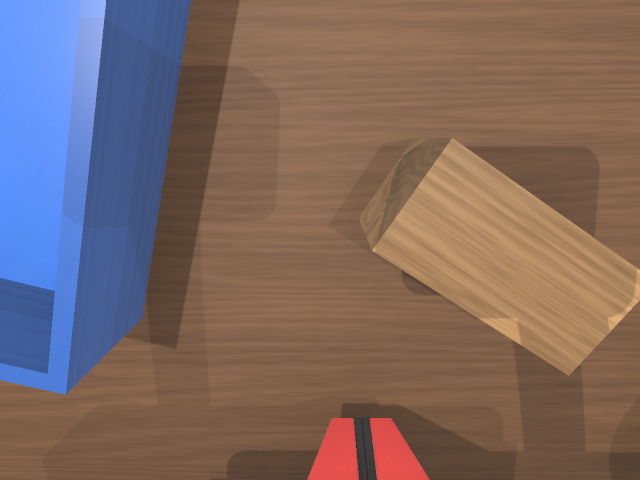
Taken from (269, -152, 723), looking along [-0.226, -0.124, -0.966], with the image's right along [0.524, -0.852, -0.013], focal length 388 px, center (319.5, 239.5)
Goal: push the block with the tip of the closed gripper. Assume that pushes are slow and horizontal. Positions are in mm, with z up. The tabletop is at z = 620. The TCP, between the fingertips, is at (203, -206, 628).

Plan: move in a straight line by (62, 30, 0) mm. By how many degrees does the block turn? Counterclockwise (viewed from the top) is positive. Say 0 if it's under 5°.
-39
